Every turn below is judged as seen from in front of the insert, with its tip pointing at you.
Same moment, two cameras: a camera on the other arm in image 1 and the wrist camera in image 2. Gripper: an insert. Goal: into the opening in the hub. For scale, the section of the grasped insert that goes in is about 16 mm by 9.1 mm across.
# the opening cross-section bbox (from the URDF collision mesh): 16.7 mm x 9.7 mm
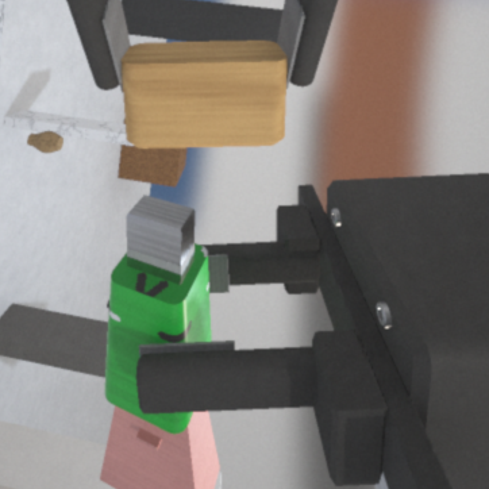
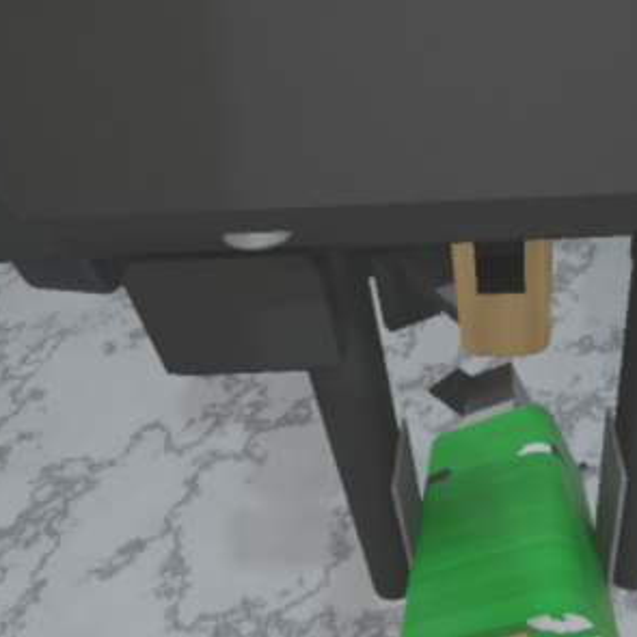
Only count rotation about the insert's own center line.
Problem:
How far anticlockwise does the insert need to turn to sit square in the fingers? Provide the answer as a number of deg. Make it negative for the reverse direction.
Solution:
21
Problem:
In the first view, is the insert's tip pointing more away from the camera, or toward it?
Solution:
toward
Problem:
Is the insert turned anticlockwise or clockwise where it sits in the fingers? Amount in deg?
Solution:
clockwise, 21 degrees
